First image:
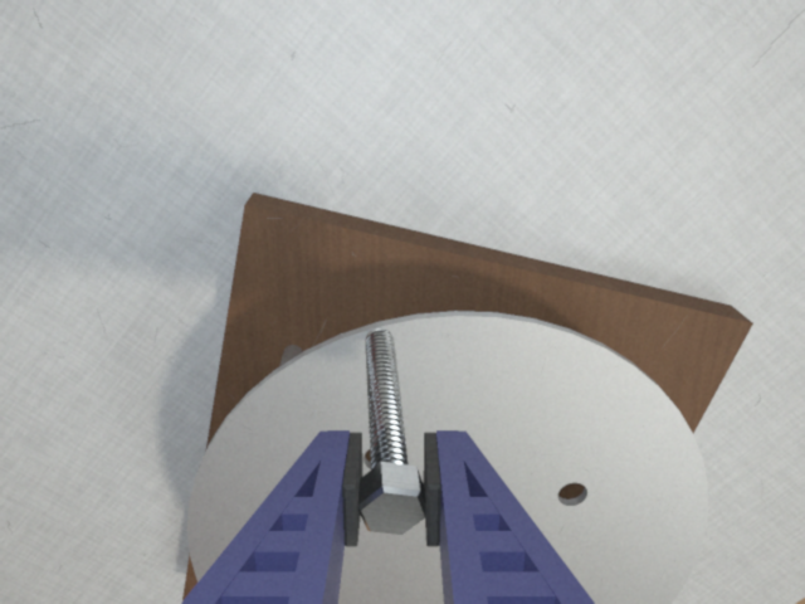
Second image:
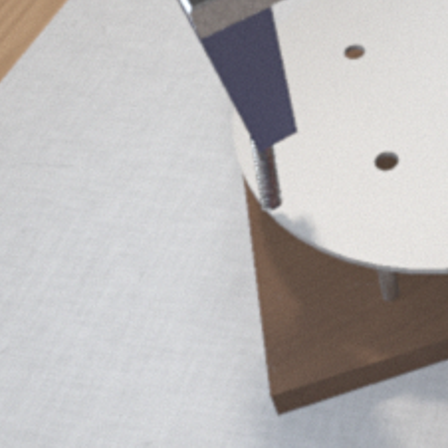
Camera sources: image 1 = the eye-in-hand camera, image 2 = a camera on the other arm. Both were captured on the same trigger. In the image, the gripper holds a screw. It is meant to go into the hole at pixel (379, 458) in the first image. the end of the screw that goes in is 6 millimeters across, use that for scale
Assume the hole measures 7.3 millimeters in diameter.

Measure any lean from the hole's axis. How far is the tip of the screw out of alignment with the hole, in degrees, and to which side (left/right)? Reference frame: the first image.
3 degrees, left

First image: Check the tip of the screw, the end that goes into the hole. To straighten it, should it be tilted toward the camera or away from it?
Away from it

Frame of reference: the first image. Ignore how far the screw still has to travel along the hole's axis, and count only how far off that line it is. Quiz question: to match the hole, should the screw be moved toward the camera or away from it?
Away from it
